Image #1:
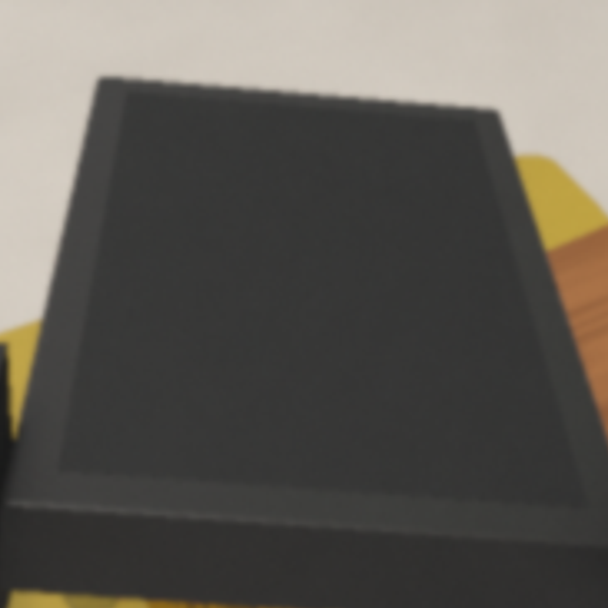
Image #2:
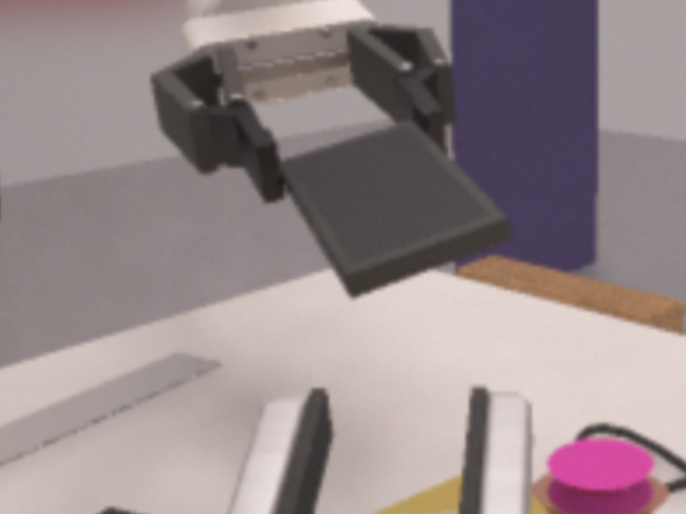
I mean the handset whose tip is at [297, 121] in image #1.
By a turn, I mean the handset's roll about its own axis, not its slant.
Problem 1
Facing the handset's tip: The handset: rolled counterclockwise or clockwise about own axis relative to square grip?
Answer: Counterclockwise
